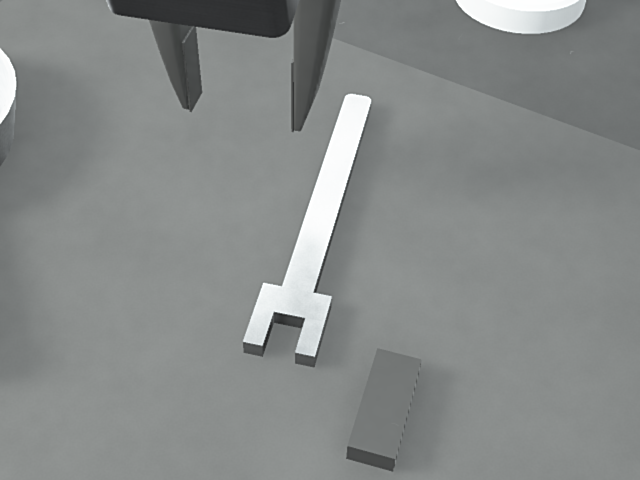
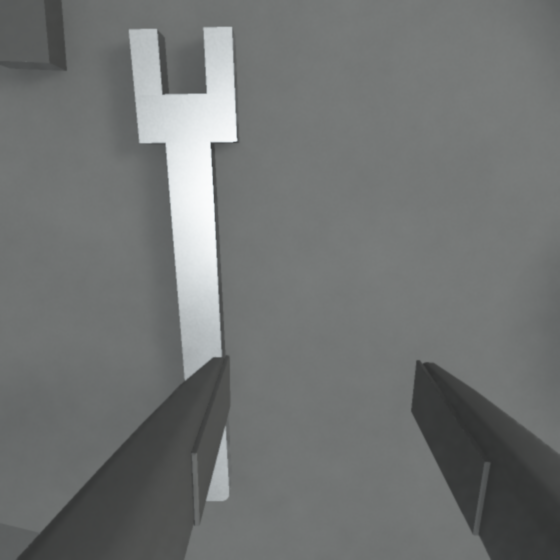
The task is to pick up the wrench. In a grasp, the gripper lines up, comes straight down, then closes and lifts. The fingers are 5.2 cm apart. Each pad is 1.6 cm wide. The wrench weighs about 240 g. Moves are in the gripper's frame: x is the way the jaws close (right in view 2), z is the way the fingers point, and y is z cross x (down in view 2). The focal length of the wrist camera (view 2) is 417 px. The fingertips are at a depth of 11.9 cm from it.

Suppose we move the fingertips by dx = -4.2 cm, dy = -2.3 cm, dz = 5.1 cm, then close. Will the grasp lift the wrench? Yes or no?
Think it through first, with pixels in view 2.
Open fingertips: (141, 261) and (274, 263)
Their height above the table: 0.4 cm
Way in: clear.
The fingers overlap it by 0.5 cm from their tips.
Width at the pads: 1.5 cm
Once gripped, the pads press on it head-on.
Weight: about 240 g
Center of mass: (199, 274), 0.5 cm horizontally from the middle of where it's gripped
The pads can hold that.
Answer: Yes

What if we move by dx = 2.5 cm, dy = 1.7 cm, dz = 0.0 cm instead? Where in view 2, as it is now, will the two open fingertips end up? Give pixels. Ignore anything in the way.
(316, 435) and (495, 440)

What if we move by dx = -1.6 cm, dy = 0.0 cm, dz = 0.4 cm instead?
(176, 373) and (353, 378)

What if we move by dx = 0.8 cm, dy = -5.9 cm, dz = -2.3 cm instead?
(249, 168) and (515, 173)
